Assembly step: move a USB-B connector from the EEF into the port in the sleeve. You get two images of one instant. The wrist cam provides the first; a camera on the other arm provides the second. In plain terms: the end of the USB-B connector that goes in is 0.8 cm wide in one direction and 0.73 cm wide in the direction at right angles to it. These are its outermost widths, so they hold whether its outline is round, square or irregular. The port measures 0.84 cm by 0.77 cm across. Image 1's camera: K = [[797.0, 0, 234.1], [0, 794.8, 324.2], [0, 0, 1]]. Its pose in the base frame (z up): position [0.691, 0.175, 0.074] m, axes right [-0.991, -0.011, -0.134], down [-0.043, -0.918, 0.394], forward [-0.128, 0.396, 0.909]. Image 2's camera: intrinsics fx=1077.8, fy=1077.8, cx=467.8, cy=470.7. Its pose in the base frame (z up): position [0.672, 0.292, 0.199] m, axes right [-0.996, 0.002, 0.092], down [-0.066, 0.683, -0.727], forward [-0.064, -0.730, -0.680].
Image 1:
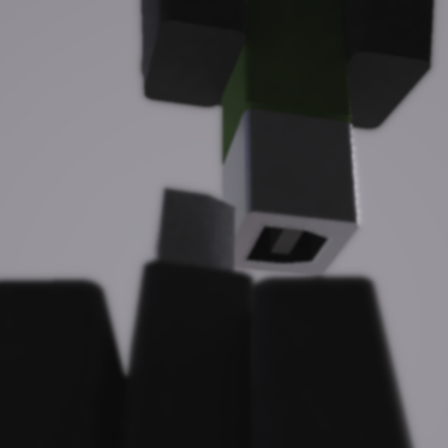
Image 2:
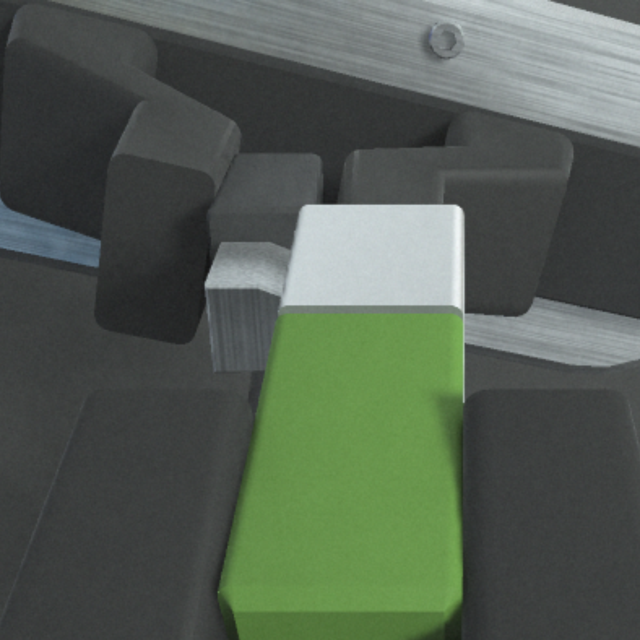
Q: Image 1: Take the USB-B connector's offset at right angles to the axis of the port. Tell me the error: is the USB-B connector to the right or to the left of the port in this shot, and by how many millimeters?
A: To the left, 9.9 millimeters
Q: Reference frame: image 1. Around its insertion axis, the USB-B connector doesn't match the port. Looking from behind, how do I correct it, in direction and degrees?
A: Clockwise by 2°
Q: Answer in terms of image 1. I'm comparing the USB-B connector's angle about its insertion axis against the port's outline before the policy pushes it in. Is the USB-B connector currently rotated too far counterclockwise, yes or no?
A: Yes.
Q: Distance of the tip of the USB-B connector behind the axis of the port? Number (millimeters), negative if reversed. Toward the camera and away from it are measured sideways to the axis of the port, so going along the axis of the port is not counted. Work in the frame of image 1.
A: -8.8
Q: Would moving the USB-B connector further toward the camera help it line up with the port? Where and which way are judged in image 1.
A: No
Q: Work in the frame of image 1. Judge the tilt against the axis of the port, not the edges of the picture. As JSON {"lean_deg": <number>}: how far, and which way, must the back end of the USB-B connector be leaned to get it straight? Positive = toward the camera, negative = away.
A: {"lean_deg": -15}
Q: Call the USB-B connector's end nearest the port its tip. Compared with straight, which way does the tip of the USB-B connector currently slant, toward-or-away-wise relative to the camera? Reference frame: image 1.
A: Away from the camera
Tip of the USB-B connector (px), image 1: (194,219)
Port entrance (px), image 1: (287,246)
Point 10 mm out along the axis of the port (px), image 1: (290,328)
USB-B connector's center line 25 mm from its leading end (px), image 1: (181,433)
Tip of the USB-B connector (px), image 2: (252,330)
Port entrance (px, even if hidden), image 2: (385,278)
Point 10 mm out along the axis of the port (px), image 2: (391,212)
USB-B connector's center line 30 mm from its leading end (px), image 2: (278,226)
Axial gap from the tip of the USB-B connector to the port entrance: 1.3 mm
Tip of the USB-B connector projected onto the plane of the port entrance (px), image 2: (250,339)
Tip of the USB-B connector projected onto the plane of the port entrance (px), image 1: (194,208)
